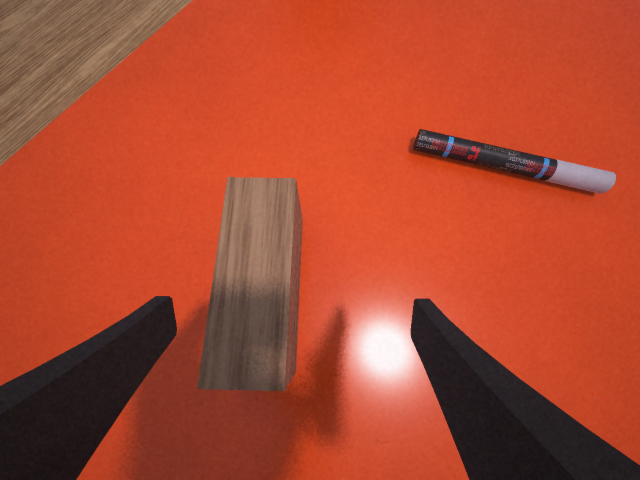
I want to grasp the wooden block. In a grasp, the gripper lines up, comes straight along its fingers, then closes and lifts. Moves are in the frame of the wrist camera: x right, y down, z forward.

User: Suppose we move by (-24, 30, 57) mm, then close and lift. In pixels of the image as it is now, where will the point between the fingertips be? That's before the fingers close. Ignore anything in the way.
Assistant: (259, 341)

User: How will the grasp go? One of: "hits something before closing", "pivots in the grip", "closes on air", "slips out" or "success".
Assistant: success

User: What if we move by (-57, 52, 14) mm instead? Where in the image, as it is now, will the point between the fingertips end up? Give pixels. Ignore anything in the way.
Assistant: (154, 435)

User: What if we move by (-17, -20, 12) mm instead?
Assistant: (252, 255)

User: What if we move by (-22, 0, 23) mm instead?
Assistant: (248, 301)

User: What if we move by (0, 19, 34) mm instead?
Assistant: (299, 335)
